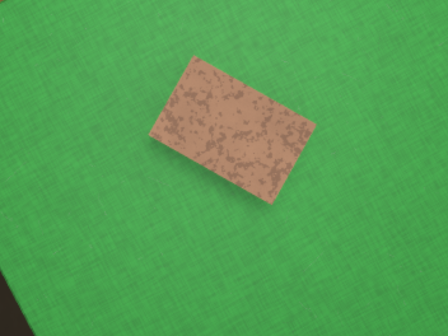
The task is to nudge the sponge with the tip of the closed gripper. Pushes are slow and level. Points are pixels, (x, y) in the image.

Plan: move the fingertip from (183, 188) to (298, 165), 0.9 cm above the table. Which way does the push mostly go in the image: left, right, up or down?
right

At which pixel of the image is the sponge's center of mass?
(231, 129)

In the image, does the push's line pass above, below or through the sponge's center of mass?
Below it

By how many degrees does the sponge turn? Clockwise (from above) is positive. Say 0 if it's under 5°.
-30
